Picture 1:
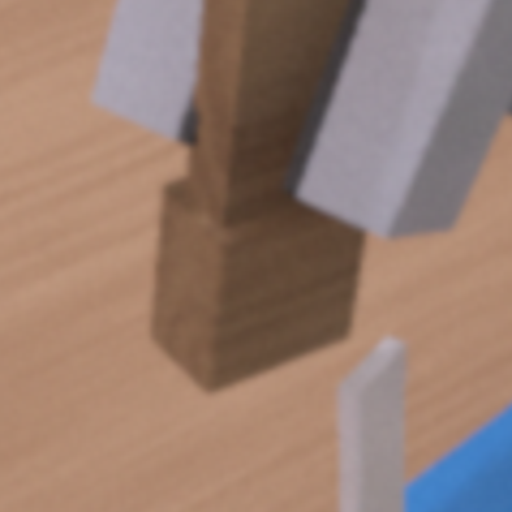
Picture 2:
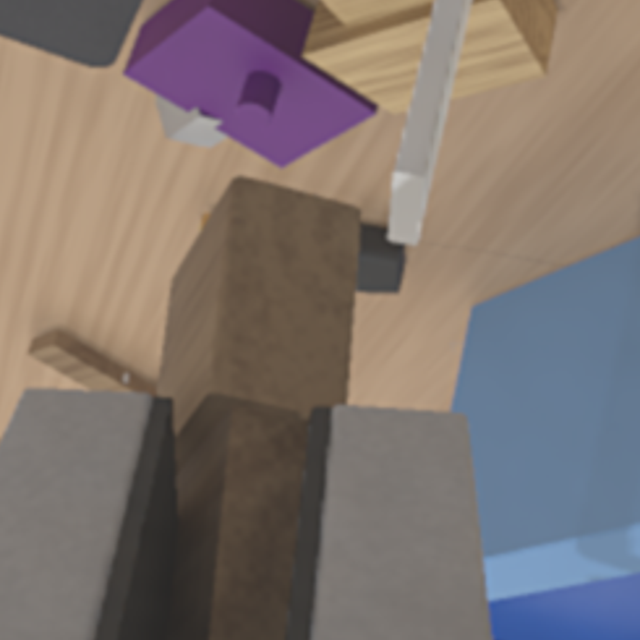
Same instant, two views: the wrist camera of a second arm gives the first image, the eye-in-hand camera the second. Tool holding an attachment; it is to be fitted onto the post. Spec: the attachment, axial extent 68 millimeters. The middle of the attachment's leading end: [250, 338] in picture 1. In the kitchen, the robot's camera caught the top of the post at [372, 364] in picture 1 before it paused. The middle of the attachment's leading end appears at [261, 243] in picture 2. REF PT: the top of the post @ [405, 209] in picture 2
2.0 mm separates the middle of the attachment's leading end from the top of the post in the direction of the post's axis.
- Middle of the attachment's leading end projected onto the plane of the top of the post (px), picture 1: [251, 358]
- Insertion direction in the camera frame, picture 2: [0.21, -0.93, 0.29]

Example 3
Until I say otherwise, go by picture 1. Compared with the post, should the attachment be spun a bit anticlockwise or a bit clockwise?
anticlockwise

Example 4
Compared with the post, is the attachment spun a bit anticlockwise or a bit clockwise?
clockwise
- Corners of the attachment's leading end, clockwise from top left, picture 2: [235, 170], [364, 205], [284, 307], [169, 279]
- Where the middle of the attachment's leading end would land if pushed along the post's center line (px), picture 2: [268, 219]
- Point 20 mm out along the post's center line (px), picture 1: [372, 157]

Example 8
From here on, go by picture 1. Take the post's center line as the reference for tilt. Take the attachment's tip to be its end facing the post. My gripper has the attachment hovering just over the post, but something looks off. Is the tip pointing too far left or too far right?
Too far left.

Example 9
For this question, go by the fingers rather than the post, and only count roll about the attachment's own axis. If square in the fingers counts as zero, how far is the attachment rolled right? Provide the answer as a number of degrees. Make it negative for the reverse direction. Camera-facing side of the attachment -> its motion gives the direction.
-21

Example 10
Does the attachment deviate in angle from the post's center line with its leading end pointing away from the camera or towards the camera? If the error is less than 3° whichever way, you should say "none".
Away

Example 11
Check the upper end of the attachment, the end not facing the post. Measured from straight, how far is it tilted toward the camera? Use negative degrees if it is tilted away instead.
4°

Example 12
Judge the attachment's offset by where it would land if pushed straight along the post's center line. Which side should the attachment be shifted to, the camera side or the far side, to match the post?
The camera side, 1 mm.

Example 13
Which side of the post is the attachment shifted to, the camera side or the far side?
The far side, 1 mm.
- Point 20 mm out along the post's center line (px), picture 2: [340, 489]
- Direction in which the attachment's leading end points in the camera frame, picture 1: [-0.13, 0.72, 0.69]
